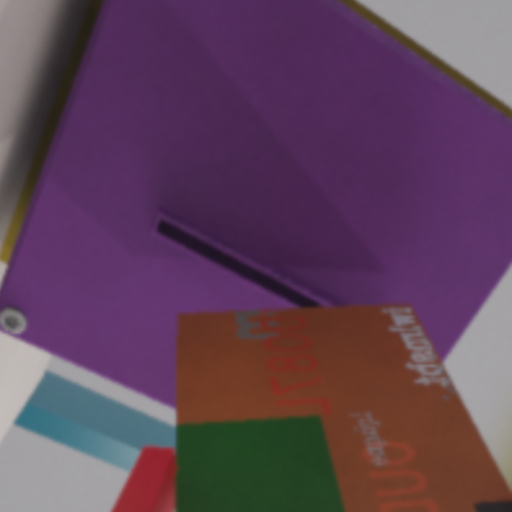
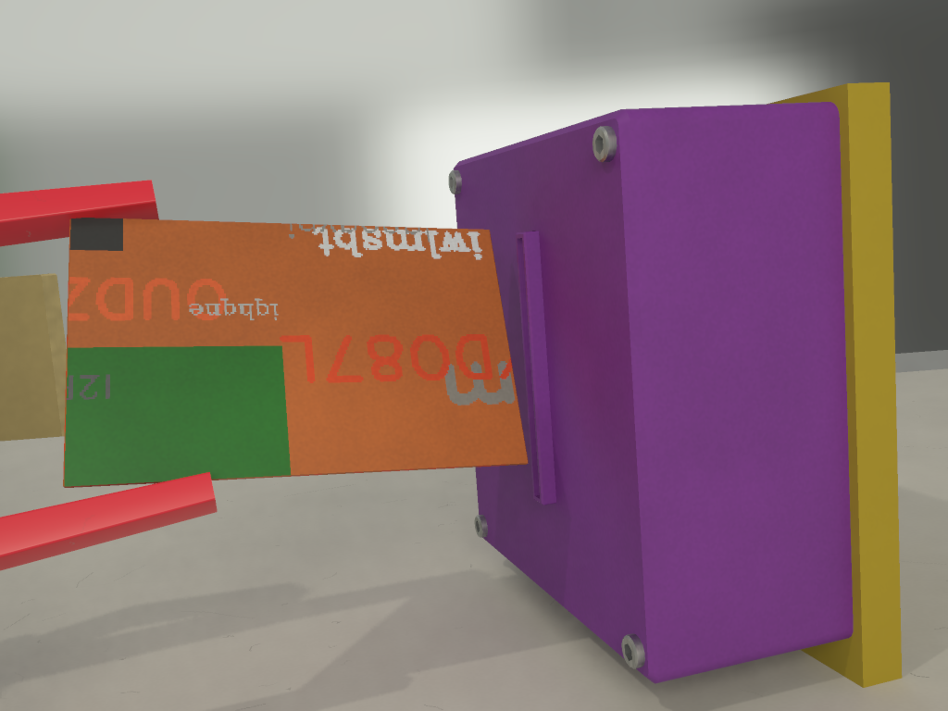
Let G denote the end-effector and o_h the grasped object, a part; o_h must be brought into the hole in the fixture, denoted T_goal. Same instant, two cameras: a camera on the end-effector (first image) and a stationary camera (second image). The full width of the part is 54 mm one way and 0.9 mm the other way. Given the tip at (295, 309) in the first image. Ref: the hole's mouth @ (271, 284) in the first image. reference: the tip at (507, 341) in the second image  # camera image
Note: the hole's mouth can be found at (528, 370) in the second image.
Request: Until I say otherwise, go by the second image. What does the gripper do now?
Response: Swing the part's tail end 5° down in the image, pivoting on its tip. Turn it 29° clockwise, as seen from its tail end. Shift the part 0.66 cm down in the image and 0.19 cm farther from the camera. Then slide it straight in.
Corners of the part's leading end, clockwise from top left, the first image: (182, 312), (404, 303), (404, 306), (183, 316)
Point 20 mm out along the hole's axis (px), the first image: (271, 318)
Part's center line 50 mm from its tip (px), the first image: (326, 425)
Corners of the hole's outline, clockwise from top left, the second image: (516, 238), (522, 238), (539, 499), (534, 495)
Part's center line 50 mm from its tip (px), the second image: (266, 343)
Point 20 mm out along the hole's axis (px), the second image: (439, 380)
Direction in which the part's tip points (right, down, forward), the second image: [0.95, -0.01, 0.31]
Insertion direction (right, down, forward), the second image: [0.95, -0.11, 0.30]
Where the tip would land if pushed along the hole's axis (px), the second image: (528, 339)
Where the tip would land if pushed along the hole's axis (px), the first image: (295, 302)
